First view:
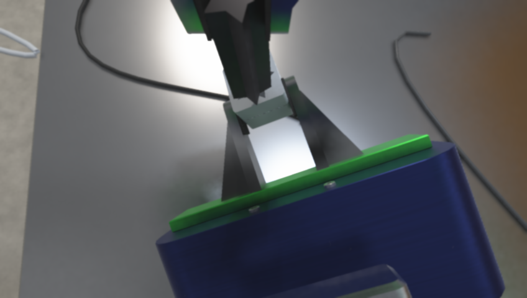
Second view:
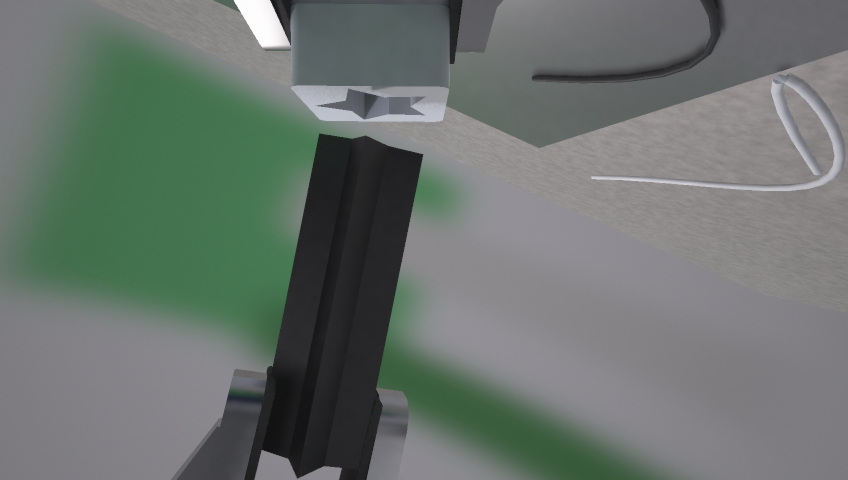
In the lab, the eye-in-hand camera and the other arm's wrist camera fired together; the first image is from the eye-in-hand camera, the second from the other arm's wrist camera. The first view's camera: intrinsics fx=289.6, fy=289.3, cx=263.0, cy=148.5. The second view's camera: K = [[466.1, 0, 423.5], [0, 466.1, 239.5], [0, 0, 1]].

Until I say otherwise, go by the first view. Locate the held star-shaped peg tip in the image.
[250, 87]
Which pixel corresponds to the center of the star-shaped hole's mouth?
[251, 80]
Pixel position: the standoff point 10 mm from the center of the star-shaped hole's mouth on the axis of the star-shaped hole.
[245, 70]
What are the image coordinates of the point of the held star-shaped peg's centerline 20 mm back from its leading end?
[245, 61]
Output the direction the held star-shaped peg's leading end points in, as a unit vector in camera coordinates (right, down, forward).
[0.05, 0.26, 0.97]
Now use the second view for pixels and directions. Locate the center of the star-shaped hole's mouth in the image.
[376, 106]
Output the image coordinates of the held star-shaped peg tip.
[373, 147]
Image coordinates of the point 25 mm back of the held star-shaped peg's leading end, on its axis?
[343, 296]
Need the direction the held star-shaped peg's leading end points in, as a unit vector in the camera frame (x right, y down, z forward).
[0.20, -0.98, -0.01]
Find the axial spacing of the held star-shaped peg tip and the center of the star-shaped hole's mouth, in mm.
8.6
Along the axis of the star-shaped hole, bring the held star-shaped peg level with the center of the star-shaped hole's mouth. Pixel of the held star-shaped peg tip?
[373, 94]
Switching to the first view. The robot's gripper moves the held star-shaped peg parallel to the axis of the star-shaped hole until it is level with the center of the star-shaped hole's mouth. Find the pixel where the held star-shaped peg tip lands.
[256, 95]
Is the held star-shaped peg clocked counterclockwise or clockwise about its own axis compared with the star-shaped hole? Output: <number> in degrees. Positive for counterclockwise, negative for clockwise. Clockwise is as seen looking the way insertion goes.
-17
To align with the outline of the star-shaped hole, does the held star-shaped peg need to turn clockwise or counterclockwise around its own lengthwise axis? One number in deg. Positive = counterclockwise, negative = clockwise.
17
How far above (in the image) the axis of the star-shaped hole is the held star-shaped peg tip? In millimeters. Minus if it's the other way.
-7.2
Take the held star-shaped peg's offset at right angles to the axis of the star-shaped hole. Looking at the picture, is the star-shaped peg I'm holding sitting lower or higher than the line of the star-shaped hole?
lower
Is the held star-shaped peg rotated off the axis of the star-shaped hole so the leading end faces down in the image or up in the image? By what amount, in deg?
2° down
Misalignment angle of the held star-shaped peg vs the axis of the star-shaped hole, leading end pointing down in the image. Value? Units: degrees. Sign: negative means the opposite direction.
2
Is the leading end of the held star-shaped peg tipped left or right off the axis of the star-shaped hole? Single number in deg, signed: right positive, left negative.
-11
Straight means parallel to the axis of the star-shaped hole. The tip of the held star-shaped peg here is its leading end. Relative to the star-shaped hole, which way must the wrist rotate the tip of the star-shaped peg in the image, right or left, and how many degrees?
Right, 11 degrees
